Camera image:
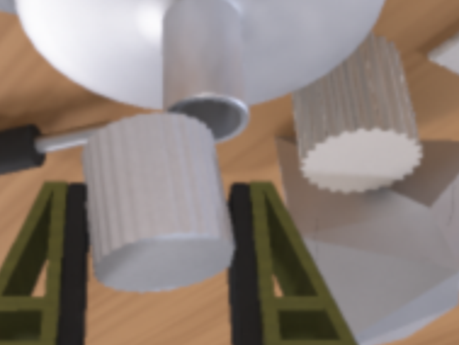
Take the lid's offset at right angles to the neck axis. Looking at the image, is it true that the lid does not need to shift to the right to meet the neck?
No

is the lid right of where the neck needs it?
no

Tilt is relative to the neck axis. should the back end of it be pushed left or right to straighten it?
left

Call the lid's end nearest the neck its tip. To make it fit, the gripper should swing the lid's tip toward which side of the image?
Right

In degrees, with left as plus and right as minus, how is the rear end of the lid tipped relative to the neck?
-7°

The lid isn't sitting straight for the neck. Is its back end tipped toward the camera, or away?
Away

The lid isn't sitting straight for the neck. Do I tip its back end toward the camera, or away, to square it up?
Toward

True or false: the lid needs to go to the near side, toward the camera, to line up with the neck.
True

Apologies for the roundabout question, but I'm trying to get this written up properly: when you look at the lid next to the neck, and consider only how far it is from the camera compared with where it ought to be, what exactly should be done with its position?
Move it closer to the camera

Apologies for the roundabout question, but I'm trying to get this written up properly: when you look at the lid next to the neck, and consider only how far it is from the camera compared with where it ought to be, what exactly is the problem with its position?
It's too far from the camera
